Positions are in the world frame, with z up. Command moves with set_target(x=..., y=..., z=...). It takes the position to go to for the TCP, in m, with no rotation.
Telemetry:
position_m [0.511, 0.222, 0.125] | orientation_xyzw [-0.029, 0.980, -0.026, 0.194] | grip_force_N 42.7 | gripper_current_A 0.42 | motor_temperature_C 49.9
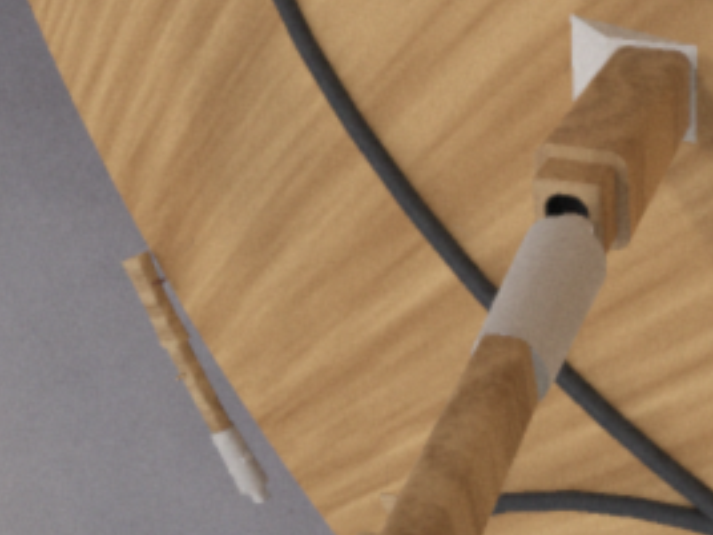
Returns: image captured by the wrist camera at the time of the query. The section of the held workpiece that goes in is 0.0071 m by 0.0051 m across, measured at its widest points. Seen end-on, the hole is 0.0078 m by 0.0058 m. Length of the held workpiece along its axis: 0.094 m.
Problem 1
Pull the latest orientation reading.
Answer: [-0.029, 0.980, -0.026, 0.194]
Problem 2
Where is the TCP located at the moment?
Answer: [0.511, 0.222, 0.125]
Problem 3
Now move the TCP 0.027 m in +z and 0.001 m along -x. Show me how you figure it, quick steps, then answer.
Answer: Now at [0.511, 0.222, 0.125]
Move by [-0.001, 0.000, 0.027]
x: 0.511 - 0.001 = 0.510
y: 0.222 + 0.000 = 0.222
z: 0.125 + 0.027 = 0.152
Answer: set_target(x=0.510, y=0.222, z=0.152)
